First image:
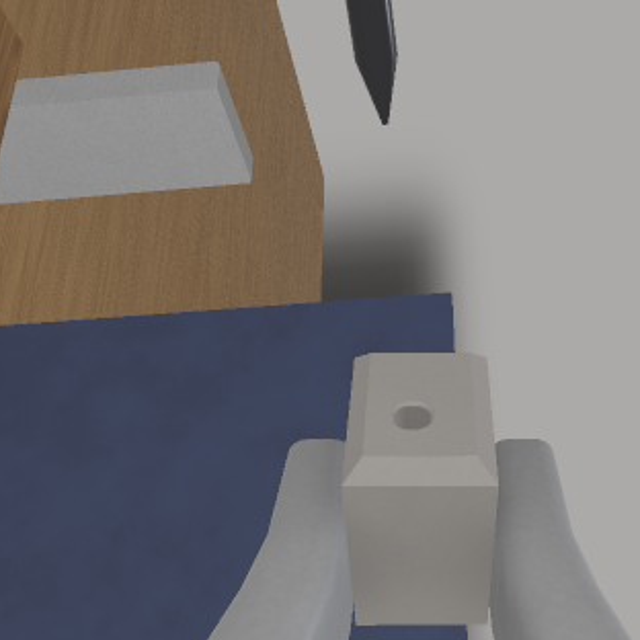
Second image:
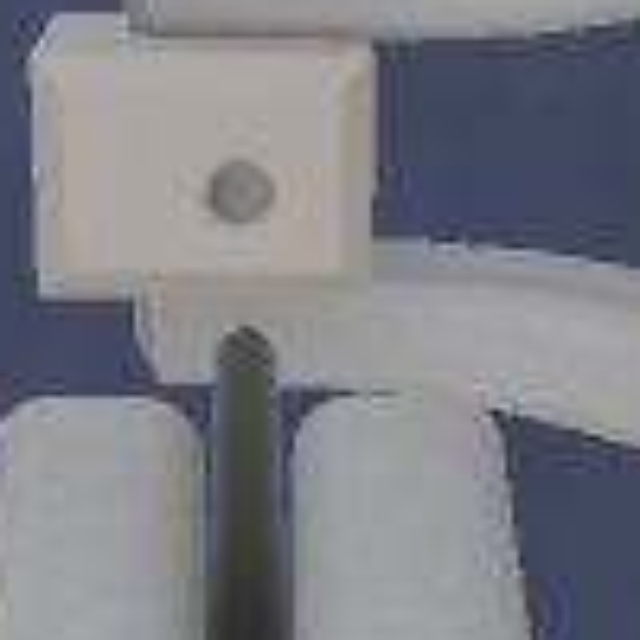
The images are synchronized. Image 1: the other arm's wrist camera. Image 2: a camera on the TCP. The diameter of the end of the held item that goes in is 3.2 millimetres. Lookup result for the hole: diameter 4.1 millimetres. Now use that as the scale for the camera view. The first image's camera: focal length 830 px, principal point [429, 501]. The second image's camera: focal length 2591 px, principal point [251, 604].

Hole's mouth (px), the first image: [412, 415]
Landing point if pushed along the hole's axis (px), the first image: [396, 417]
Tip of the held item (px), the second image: [245, 328]
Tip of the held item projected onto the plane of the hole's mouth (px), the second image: [247, 221]

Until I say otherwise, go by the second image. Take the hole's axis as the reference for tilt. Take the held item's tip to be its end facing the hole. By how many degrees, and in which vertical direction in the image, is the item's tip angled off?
6° up

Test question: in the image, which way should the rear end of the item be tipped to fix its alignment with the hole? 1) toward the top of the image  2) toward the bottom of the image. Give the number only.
1

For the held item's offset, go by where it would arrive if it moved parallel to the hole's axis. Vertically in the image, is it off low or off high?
Low

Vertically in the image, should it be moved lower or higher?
Higher

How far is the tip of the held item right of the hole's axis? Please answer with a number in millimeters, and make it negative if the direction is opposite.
0.4

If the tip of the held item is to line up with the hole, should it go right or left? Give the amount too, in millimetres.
Left, 0.4 mm
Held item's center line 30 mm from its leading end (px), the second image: [246, 562]
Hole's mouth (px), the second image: [240, 195]
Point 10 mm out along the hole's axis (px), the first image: [410, 333]
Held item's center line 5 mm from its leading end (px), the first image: [375, 54]
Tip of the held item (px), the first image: [385, 123]
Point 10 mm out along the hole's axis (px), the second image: [239, 226]

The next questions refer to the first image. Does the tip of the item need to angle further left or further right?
Further left
